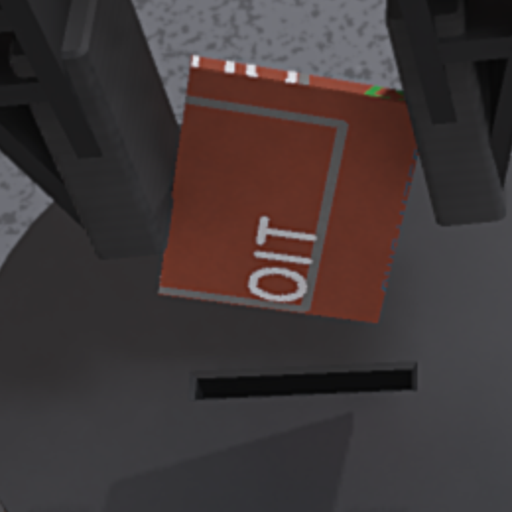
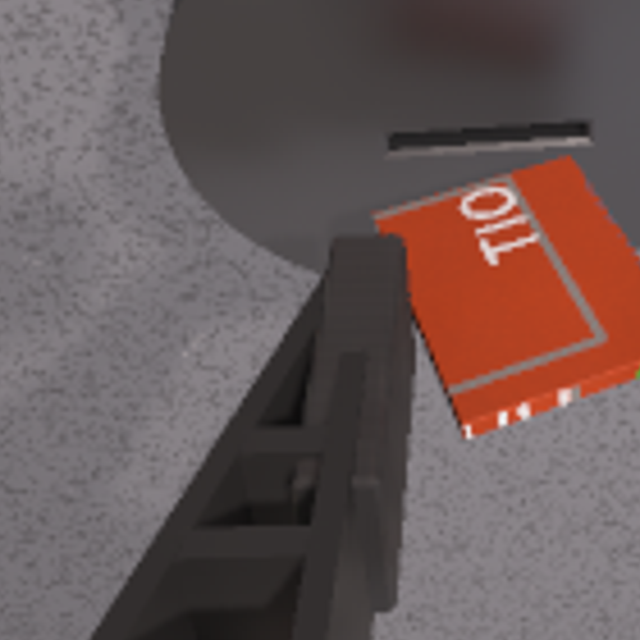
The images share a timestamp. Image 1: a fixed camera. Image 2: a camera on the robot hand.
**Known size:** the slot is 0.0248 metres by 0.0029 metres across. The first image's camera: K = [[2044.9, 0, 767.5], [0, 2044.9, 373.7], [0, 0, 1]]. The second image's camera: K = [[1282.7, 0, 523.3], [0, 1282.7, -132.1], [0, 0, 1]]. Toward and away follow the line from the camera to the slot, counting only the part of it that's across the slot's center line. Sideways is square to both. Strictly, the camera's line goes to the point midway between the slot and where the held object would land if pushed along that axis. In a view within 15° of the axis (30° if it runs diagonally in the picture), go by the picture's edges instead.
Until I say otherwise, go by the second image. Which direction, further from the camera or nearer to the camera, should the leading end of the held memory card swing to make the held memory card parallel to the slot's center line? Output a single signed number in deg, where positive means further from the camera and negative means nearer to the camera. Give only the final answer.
-11

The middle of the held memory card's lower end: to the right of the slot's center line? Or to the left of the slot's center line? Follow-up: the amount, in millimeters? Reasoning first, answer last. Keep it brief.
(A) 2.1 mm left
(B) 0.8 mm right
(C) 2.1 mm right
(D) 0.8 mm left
Leading end at [474, 190], slot at [488, 139]
Gap along the axis ≈ 10.8 mm
Pushed straight in, it lands at [469, 121]
Its miss has a component of 17.0 px to the left
Scale that way ≈ 8.13 px/mm
Offset = 17.0 / 8.13 = 2.1 mm
Answer: A

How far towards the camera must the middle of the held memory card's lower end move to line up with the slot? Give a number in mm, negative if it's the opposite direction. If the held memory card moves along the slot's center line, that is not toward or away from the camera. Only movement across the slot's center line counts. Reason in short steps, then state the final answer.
The second image: leading end at [474, 190], slot at [488, 139]
The first image: leading end at [270, 303], slot at [303, 381]
Let g be the gap along the axis, d the offset away from the second image's camera, and s the offset to the right in the second image
s ≈ -2.1 mm
In the second image it looks 5.6 mm out along the axis: 0.73 g + 0.68 d + 0.01 s = 5.6
In the first image it looks 9.4 mm out along the axis: 0.57 g - 0.79 d - 0.21 s = 9.4
Solving: g = 10.9 mm, d = -3.5 mm
Answer: -3.5
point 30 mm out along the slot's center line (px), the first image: [256, 221]
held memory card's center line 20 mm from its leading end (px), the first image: [295, 169]
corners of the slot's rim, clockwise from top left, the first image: [195, 375], [412, 365], [411, 386], [193, 396]
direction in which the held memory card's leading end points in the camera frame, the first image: [-0.30, 0.69, 0.66]
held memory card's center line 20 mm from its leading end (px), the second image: [537, 305]
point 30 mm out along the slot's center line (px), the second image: [504, 352]
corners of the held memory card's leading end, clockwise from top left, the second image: [372, 212], [569, 154], [570, 168], [374, 227]
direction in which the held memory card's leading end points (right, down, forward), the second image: [-0.36, -0.37, 0.86]
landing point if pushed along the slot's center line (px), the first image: [286, 357]
